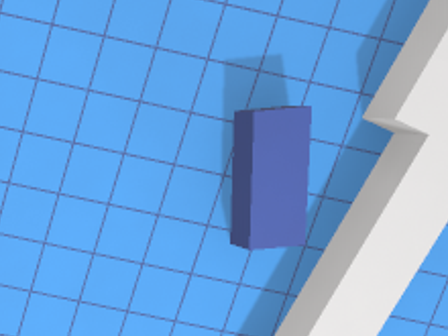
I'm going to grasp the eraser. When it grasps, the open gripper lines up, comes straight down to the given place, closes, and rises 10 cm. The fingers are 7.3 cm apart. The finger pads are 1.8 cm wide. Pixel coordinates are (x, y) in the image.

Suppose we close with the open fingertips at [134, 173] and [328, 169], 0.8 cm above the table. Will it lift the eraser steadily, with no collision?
Yes
